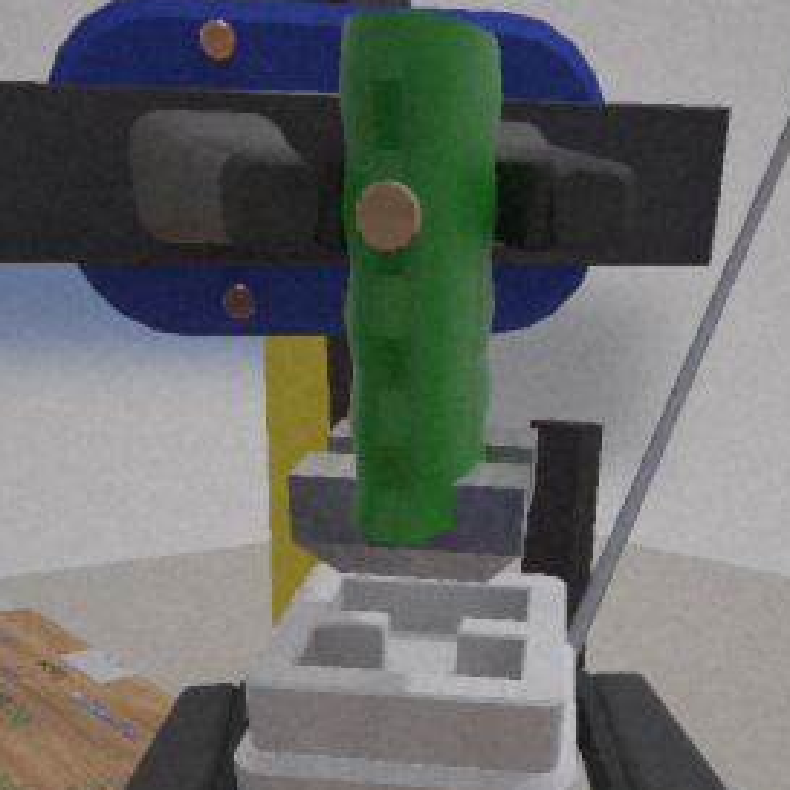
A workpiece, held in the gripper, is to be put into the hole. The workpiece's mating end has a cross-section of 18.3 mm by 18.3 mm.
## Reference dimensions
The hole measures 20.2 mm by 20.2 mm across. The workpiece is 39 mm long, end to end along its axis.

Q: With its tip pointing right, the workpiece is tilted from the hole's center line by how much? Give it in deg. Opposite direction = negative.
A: 0

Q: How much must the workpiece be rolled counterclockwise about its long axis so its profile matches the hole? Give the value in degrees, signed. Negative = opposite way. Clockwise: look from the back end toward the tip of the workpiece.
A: +2

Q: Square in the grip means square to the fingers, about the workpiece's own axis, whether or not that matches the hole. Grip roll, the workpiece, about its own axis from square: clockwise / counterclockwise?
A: clockwise

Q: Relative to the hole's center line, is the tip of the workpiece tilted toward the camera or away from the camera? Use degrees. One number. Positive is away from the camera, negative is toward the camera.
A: 0

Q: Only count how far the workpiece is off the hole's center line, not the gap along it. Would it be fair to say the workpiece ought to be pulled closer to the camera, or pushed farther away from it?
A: pushed

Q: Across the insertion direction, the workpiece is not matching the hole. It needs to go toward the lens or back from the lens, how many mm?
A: Back from the lens, 5.0 mm.

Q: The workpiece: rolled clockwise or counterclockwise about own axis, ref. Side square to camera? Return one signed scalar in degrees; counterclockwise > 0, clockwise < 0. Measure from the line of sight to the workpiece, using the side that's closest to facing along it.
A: -9

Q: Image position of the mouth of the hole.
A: [422, 621]

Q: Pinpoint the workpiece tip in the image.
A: [423, 550]

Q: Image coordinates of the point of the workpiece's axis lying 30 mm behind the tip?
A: [425, 174]

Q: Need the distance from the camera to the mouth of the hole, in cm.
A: 9.3 cm

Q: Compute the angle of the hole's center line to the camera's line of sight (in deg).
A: 64°

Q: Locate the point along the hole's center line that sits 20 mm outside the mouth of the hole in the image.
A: [423, 418]

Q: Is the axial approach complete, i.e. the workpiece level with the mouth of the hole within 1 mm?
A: no

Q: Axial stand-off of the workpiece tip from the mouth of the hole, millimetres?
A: 9.4 mm

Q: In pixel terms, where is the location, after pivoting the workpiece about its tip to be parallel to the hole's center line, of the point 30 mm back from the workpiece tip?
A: [425, 174]

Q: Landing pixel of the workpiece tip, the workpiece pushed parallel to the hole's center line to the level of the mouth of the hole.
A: [423, 644]
